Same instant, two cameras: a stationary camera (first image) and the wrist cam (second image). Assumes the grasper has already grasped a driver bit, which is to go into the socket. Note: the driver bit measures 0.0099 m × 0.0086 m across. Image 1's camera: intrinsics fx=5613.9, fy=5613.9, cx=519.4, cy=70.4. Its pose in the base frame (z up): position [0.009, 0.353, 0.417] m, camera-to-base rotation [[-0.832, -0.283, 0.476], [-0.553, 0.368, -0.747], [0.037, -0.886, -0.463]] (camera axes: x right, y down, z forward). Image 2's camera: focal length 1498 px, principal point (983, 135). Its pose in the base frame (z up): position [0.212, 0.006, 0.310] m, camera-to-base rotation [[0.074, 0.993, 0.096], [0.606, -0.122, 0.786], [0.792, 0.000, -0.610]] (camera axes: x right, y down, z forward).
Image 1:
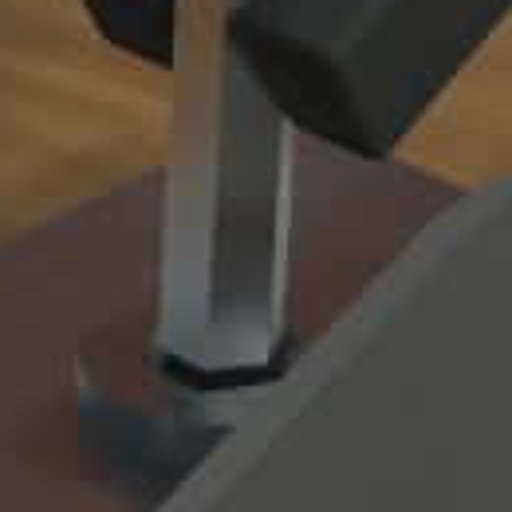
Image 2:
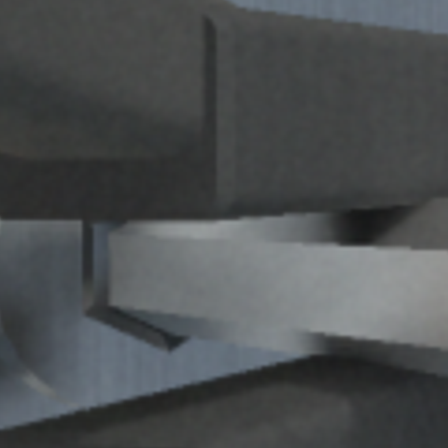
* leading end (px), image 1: (220, 345)
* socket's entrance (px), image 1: (222, 350)
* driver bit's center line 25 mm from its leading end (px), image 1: (236, 54)
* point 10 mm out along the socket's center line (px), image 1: (224, 236)
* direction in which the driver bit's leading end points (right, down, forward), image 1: [-0.07, 0.89, 0.45]
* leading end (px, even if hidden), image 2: (171, 265)
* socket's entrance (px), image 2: (169, 261)
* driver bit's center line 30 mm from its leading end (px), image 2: (391, 282)
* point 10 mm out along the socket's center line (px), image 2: (237, 268)
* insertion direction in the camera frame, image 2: [-0.79, 0.00, 0.61]
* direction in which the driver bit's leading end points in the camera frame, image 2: [-0.77, 0.02, 0.63]
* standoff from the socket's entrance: 0.3 mm
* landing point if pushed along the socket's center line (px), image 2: (169, 265)
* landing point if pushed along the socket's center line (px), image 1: (220, 349)
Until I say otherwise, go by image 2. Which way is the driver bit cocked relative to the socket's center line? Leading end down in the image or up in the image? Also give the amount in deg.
down, 1 deg
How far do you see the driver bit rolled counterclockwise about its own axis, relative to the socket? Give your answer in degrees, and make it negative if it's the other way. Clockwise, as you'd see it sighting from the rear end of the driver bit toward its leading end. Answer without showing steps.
0
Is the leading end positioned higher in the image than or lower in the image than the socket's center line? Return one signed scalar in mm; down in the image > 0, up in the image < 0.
0.3
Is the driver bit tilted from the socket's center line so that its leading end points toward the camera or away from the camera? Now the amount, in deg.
away, 2 deg
